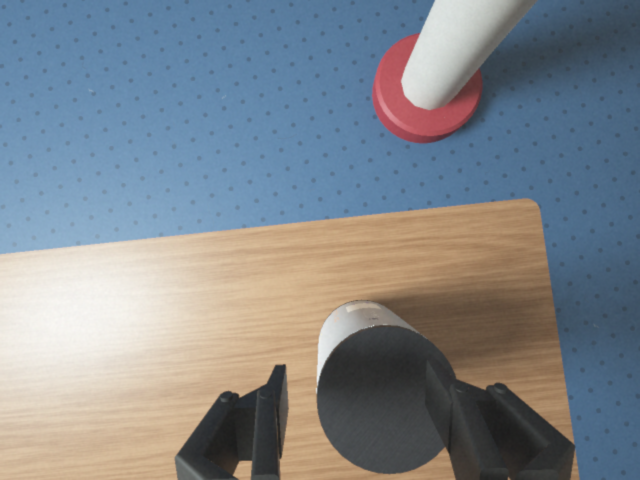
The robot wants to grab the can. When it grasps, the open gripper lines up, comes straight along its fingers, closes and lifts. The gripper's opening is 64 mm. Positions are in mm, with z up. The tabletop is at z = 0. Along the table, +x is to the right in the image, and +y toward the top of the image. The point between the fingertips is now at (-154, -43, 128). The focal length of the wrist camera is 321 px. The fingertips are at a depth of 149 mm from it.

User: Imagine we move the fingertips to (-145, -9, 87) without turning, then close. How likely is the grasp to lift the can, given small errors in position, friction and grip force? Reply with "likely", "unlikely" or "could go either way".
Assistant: unlikely

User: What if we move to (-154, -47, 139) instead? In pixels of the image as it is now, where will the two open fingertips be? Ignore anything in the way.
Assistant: (284, 406) and (434, 401)

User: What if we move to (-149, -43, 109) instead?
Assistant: (301, 373) and (424, 369)

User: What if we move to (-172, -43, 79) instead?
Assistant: (266, 355) and (370, 352)

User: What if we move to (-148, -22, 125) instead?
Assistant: (300, 338) and (434, 333)

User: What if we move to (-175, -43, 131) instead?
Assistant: (239, 390) and (381, 386)

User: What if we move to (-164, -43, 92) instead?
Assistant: (276, 361) and (388, 358)

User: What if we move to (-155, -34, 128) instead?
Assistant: (285, 366) and (422, 362)
